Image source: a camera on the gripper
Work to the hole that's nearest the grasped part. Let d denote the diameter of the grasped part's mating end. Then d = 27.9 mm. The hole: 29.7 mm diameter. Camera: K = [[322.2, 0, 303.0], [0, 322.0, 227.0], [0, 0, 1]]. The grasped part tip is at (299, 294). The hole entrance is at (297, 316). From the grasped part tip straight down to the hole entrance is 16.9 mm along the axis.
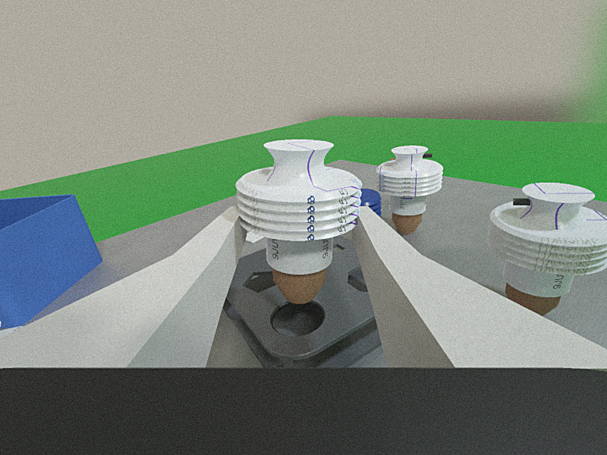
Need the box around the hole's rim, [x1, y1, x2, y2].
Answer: [272, 299, 323, 335]
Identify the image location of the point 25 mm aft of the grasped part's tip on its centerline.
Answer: (299, 253)
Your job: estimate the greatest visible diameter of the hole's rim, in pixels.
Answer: 52
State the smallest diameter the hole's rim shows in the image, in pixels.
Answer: 35
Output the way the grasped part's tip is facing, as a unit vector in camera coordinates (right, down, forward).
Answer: [0.00, 0.92, 0.40]
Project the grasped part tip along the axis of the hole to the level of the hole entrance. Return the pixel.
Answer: (302, 318)
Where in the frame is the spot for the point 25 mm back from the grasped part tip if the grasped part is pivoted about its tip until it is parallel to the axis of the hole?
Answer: (294, 254)
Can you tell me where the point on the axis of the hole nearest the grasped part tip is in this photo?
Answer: (294, 292)
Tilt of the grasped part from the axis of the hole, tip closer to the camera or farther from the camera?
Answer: closer
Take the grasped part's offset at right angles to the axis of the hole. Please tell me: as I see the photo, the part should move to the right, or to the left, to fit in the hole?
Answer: To the left
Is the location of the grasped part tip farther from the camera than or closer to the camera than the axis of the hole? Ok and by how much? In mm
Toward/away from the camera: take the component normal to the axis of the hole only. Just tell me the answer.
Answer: 2.9 mm closer
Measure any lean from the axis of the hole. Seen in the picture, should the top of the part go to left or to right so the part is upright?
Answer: left
